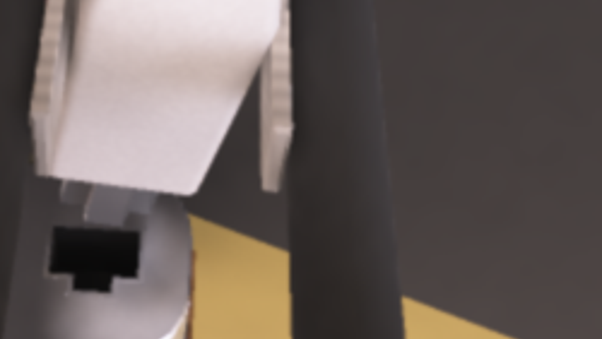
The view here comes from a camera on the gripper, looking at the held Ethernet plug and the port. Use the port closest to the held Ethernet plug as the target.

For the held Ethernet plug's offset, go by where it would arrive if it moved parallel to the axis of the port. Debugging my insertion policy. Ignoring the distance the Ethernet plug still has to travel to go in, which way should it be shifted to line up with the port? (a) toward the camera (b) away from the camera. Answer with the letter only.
a
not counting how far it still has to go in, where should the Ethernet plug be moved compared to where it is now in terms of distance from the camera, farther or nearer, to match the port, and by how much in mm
nearer, 7 mm
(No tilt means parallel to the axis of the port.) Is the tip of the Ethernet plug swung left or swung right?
It's swung left.
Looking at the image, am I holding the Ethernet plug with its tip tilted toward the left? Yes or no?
Yes
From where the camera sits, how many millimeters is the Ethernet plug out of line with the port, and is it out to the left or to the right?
2 mm, to the right
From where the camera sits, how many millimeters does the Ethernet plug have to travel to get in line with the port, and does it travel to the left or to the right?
2 mm, to the left
